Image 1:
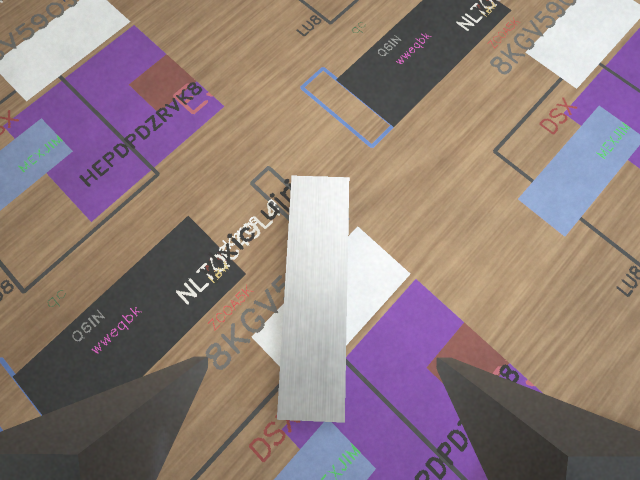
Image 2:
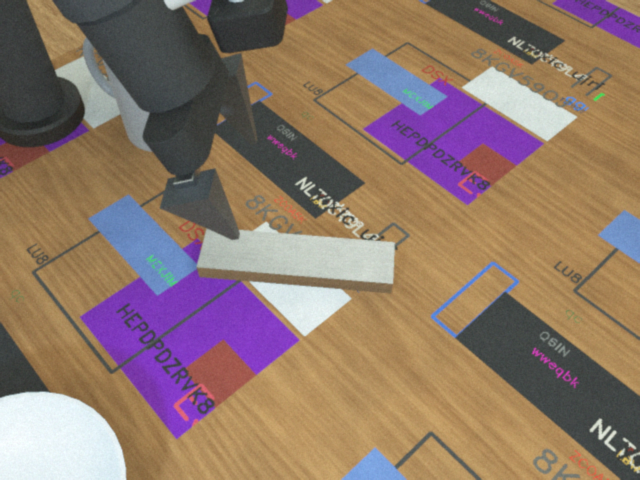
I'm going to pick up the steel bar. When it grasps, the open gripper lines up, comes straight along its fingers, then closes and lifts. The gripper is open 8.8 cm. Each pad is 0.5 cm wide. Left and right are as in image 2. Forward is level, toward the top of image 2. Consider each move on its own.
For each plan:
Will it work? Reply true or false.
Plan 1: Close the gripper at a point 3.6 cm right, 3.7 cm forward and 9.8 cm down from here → false
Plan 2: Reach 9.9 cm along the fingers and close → true
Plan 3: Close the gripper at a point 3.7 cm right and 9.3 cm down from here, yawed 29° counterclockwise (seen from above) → false
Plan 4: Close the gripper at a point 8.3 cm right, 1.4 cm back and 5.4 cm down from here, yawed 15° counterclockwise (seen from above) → false
